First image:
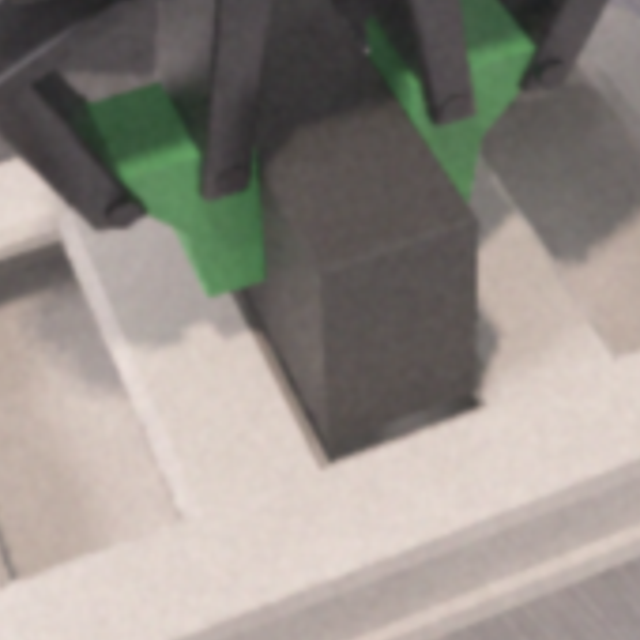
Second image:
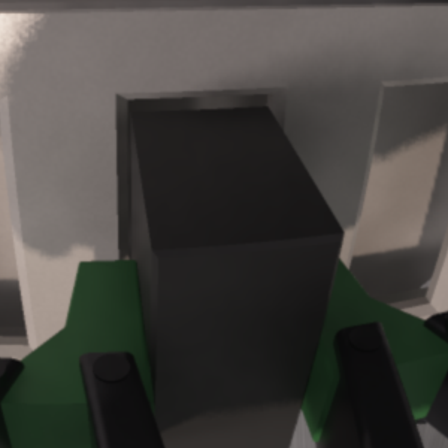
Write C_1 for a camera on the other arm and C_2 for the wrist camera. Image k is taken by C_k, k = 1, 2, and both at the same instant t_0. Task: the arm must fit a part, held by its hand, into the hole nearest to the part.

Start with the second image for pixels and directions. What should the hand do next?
It's lined up and straight, so push it straight in.
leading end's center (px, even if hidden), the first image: (324, 281)
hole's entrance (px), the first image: (327, 280)
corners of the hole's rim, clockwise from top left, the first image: (186, 178), (327, 132), (487, 396), (328, 455)
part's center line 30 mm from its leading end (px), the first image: (317, 138)
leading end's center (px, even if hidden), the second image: (193, 243)
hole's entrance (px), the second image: (195, 242)
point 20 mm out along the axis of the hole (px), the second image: (215, 318)
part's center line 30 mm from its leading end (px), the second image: (223, 365)
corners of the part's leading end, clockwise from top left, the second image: (134, 113), (262, 108), (236, 337), (135, 345)
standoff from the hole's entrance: 0.1 mm
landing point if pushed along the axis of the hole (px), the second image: (192, 242)
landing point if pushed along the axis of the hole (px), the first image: (324, 281)
